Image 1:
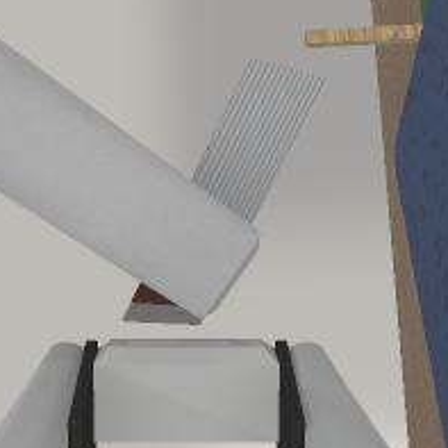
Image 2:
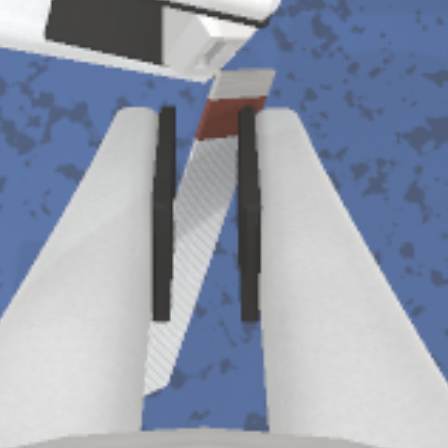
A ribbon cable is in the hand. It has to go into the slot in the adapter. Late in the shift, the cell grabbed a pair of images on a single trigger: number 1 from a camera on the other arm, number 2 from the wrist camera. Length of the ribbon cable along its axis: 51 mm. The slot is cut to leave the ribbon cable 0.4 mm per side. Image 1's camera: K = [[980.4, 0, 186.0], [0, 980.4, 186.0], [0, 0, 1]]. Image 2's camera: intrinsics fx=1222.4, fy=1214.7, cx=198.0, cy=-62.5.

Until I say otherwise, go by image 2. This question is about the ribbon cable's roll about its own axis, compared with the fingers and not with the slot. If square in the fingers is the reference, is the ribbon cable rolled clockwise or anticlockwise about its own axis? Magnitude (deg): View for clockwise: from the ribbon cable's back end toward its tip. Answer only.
anticlockwise, 30 degrees
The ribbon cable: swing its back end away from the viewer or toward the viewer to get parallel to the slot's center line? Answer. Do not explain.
toward
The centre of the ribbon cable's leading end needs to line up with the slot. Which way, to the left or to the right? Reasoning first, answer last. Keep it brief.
Tip at (248, 70), slot at (211, 55)
Gap along the axis ≈ 2.5 mm
Pushed straight in, it lands at (247, 53)
Its miss has a component of 36.3 px to the right
Scale that way ≈ 7.03 px/mm
Offset = 36.3 / 7.03 = 5.2 mm
So: left
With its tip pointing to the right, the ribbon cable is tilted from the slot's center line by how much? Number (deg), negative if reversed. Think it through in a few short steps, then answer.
Tip at (248, 70)
30 mm back along its center line: (181, 266)
If it were straight, that would be at (248, 290)
The difference has a component of 68.7 px to the left
At about 7.25 px/mm, that's 68.7 / 7.25 = 9.5 mm
Its back end leans asin(9.5 / 30) = 18° that way, so its tip points to the right
So: 18
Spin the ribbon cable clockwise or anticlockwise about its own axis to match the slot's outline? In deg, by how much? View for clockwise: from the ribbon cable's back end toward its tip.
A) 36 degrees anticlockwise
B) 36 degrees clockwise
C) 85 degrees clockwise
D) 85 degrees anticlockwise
B
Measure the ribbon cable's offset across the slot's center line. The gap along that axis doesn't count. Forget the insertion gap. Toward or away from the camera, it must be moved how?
Away from the camera
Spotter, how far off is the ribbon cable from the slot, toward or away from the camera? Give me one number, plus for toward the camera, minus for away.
+1.9 mm
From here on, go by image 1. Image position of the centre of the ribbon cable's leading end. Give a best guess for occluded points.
(162, 322)
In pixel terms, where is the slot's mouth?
(177, 343)
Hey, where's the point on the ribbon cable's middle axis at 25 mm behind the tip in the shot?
(222, 204)
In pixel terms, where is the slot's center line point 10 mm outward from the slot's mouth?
(177, 286)
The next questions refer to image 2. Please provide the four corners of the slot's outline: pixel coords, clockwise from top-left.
(218, 41), (228, 42), (205, 68), (196, 68)
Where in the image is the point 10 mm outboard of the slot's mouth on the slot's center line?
(211, 125)
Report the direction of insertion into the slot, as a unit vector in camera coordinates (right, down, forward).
[0.01, -0.95, 0.31]
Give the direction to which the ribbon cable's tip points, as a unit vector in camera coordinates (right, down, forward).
[0.31, -0.95, -0.08]
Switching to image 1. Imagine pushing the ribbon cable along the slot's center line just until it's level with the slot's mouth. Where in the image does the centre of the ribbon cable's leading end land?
(162, 335)
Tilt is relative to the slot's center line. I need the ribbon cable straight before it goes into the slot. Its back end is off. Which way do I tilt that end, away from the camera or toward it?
Away from the camera.
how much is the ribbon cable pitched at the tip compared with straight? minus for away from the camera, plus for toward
-16°
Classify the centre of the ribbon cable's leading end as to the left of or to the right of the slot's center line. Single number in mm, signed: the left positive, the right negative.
2.8
